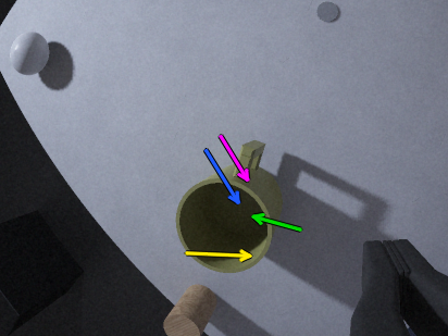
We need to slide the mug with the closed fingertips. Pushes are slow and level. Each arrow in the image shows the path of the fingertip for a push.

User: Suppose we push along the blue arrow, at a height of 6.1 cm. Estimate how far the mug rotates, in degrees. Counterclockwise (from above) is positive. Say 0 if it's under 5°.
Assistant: -21
